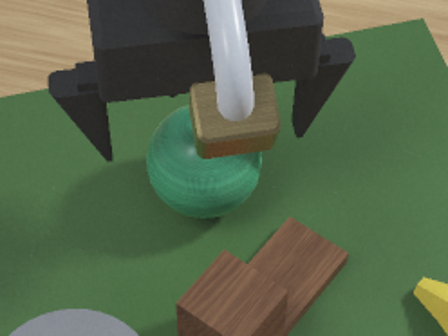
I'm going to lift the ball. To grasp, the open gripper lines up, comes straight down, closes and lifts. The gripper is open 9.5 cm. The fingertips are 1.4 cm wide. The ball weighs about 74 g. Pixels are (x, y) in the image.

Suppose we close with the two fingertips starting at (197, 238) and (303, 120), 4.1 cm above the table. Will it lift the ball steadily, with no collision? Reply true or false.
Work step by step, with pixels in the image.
Way in: clear.
The fingers overlap it by 0.8 cm from their tips.
They only catch its edge, so the first finger pushes it aside.
Answer: false
